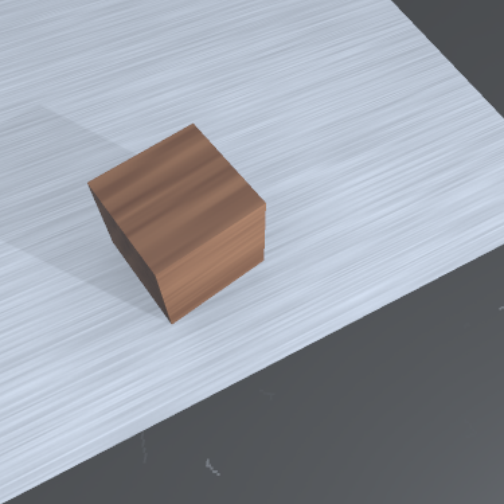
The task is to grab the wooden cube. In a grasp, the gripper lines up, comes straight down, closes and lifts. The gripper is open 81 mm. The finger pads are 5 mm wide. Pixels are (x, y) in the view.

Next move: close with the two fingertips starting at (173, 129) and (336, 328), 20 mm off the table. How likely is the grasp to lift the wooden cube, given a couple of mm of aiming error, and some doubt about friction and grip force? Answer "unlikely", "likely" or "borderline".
borderline
